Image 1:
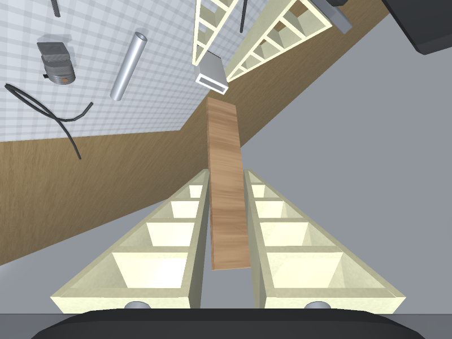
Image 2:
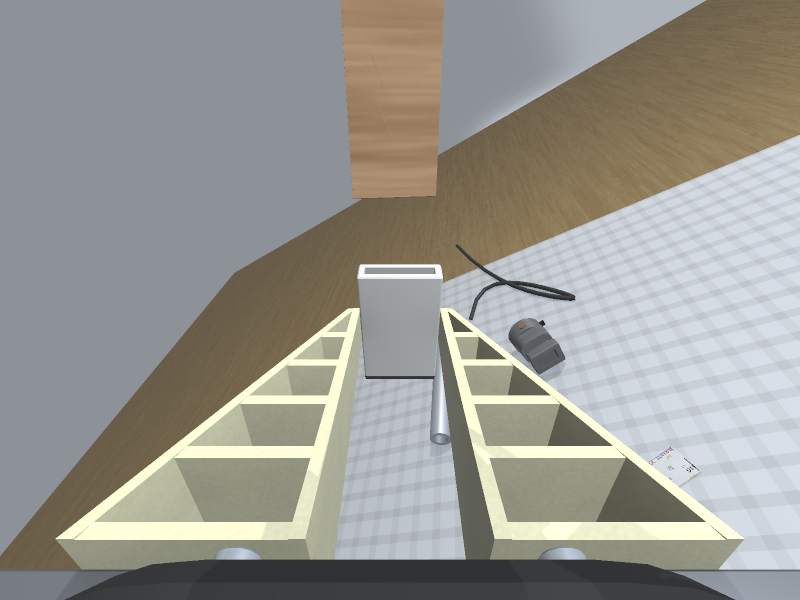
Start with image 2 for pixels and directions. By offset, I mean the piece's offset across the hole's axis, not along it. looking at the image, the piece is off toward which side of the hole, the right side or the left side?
the left side
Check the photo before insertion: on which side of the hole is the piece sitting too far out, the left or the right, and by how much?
The left, 1.4 mm
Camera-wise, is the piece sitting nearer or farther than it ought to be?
nearer
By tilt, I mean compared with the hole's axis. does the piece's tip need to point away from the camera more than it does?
yes
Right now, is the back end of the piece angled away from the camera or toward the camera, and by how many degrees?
Away from the camera, 9 degrees
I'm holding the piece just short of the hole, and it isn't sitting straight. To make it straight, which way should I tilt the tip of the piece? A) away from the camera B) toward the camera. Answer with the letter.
A
